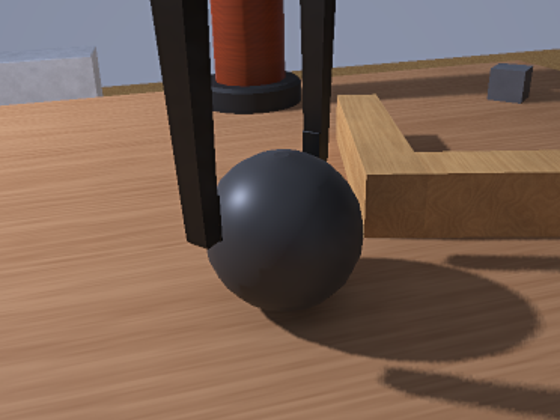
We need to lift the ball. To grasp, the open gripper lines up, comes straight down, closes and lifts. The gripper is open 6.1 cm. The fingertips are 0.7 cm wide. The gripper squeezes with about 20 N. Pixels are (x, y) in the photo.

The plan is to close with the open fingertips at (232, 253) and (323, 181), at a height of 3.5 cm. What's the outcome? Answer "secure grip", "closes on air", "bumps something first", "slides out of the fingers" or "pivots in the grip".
secure grip
